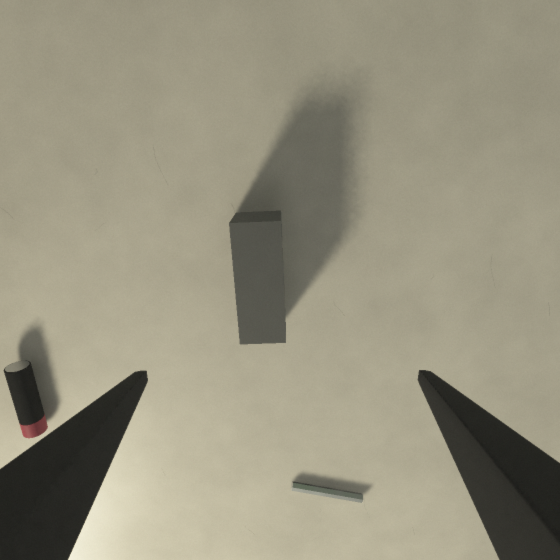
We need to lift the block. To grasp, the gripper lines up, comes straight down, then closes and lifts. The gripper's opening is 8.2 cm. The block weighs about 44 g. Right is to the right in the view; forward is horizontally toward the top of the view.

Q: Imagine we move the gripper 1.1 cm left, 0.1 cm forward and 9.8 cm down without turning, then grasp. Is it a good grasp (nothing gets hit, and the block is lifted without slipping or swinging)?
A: Yes.

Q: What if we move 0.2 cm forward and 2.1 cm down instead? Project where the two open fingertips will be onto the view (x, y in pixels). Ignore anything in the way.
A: [166, 335] and [398, 335]

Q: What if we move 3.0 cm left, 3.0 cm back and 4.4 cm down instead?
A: [121, 376] and [307, 375]

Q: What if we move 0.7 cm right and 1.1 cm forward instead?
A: [165, 343] and [445, 342]

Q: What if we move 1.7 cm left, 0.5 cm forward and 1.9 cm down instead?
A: [114, 331] and [350, 330]

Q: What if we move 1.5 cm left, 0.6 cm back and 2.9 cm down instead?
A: [135, 345] and [350, 345]

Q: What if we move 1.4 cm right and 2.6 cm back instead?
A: [199, 443] and [451, 443]

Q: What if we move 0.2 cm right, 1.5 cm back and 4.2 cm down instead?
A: [188, 348] and [383, 348]
